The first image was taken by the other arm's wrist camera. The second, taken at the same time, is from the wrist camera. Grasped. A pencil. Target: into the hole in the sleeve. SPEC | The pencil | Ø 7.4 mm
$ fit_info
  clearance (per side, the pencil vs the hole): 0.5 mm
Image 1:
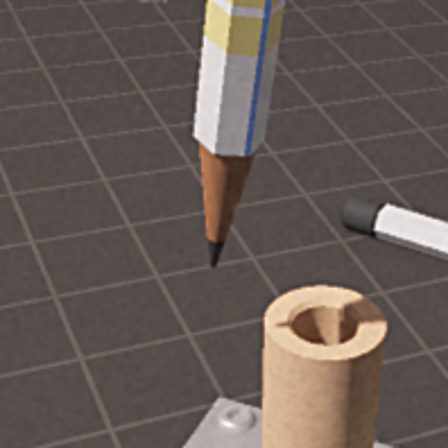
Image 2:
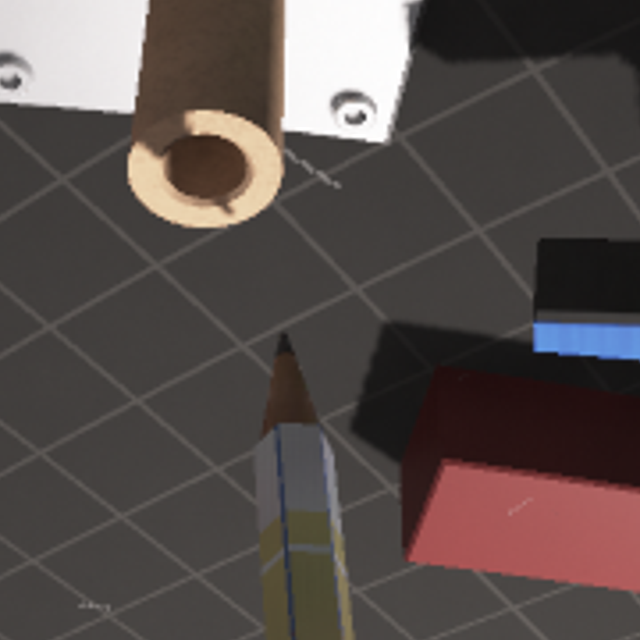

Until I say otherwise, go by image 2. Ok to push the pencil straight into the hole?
No. Tilt the pencil's tail end 3.2° to the left and 7.4° further from the camera, pivoting on its leading end. Move the pencil 8.4 mm to the left and 11.7 mm nearer to the camera. Then push it straight in.
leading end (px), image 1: (213, 265)
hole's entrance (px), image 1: (325, 321)
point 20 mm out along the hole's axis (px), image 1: (334, 183)
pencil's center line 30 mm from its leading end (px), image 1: (242, 33)
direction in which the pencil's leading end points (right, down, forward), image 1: [-0.20, 0.75, 0.63]
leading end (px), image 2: (283, 334)
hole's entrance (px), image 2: (204, 170)
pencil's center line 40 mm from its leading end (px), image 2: (308, 626)
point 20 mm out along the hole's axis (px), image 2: (195, 307)
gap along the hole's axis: 11.3 mm
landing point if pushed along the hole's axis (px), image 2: (284, 259)
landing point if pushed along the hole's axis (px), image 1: (214, 343)
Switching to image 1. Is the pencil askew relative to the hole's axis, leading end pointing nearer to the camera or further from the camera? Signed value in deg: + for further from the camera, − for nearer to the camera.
5.1
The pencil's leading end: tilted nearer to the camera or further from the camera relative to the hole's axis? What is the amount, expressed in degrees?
further, 5.1°
